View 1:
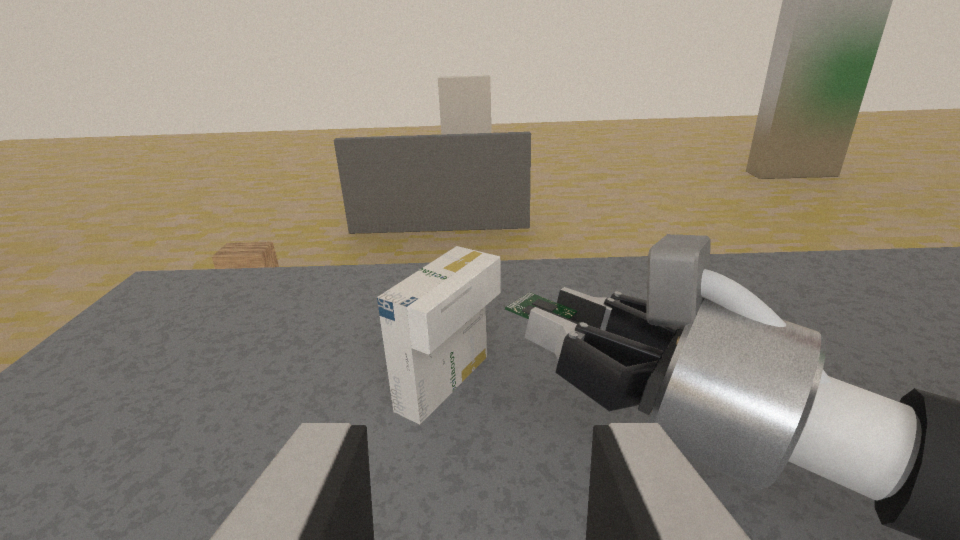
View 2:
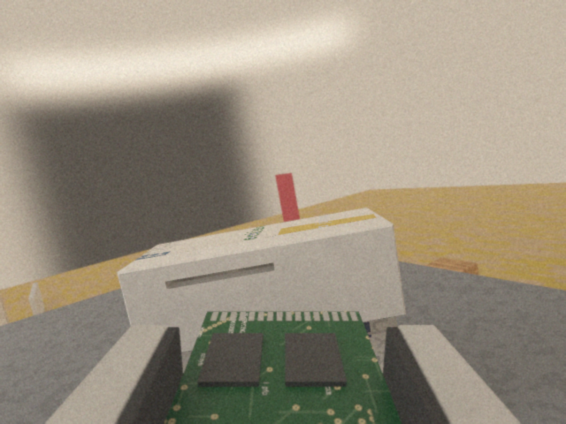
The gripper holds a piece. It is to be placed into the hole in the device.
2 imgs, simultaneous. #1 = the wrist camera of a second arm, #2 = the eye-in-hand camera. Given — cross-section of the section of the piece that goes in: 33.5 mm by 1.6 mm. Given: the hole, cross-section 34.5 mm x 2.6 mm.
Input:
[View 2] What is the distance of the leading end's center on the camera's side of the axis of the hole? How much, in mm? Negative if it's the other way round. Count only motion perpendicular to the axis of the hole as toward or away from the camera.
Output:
8
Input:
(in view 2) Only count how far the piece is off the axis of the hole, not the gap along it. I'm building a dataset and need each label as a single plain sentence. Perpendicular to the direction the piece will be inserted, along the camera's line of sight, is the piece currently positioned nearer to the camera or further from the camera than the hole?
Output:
It is positioned nearer to the camera.
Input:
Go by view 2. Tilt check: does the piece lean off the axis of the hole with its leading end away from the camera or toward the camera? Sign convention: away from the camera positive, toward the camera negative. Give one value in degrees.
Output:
-6.5
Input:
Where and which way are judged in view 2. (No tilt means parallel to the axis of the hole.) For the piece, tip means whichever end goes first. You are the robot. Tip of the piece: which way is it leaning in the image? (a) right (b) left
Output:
b
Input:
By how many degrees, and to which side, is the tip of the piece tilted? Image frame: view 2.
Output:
2.2° to the left
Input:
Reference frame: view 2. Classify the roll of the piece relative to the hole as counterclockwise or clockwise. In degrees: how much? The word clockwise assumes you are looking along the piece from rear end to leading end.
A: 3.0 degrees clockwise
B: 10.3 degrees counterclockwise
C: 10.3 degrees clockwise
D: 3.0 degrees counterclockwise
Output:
C
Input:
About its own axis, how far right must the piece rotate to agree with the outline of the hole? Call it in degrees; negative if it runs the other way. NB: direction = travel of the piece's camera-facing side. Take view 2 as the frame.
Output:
-10.3
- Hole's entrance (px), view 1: (456, 299)
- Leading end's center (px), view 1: (517, 300)
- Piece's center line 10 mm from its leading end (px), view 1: (531, 305)
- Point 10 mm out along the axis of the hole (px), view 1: (470, 303)
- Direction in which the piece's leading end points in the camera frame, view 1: [-0.83, -0.33, 0.44]
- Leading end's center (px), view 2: (283, 314)
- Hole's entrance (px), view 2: (219, 276)
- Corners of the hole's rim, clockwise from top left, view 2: (164, 281), (273, 262), (275, 270), (166, 289)
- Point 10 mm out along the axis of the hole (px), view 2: (213, 287)
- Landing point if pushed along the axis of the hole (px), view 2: (283, 269)
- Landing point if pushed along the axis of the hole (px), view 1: (474, 287)
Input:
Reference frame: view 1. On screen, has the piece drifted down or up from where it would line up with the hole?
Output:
Up
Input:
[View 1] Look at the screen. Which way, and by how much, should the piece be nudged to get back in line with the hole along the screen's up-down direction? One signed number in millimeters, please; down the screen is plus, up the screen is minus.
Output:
+10 mm
